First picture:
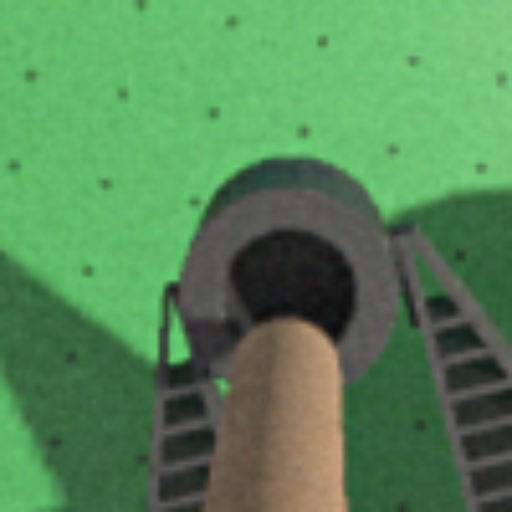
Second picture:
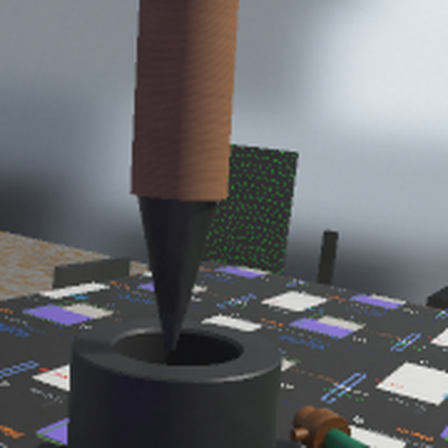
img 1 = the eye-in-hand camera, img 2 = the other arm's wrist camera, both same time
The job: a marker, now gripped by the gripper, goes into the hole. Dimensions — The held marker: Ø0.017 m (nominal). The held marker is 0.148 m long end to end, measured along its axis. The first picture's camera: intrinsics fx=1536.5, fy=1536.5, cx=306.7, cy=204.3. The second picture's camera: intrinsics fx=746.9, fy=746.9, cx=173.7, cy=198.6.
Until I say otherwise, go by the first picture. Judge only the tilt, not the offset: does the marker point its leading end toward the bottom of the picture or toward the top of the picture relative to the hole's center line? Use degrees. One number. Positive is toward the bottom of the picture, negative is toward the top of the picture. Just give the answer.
0.0

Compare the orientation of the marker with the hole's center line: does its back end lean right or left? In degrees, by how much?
0.0 degrees

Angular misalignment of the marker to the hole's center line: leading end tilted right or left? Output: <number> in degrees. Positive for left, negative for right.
0.0

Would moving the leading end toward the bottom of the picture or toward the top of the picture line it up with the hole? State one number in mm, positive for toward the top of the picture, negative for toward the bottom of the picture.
5.2

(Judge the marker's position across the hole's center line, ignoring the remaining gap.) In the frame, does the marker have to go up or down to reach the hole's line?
It has to go up in the frame.
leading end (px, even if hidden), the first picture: [288, 326]
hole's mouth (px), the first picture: [288, 296]
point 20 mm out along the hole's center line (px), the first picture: [285, 326]
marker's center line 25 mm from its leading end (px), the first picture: [285, 367]
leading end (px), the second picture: [170, 348]
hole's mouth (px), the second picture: [176, 345]
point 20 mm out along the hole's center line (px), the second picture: [182, 237]
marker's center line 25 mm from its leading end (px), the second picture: [177, 208]
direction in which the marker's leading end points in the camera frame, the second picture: [-0.05, 0.99, 0.09]
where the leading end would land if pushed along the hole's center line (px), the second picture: [169, 352]
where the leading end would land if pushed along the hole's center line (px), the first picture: [289, 325]
